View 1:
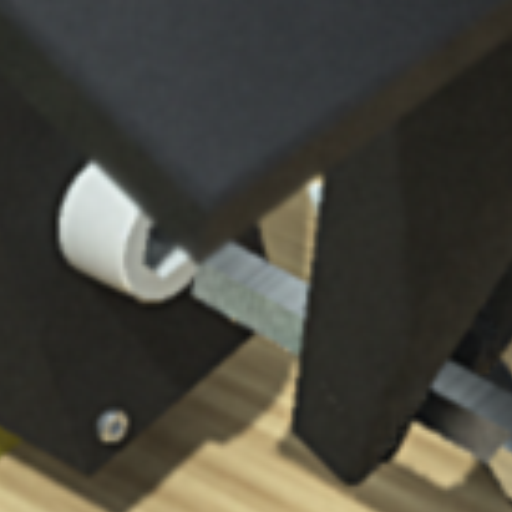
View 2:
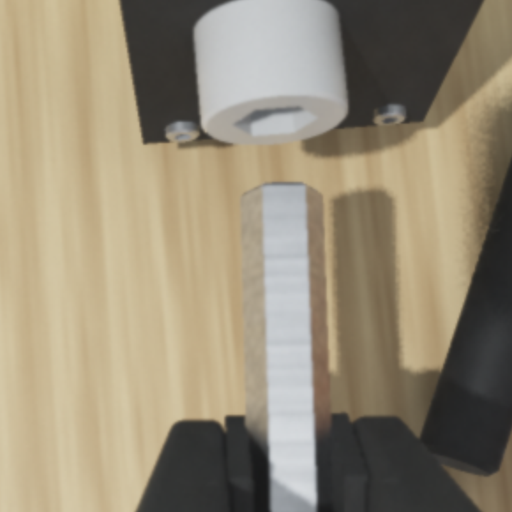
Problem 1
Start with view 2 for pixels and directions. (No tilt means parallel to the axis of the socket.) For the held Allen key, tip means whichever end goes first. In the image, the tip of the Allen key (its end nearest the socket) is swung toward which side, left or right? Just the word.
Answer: right
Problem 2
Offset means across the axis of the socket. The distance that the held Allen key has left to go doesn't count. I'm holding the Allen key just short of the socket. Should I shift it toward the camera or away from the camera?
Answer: I should shift it toward the camera.
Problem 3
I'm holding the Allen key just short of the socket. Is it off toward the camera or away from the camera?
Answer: It's off away from the camera.
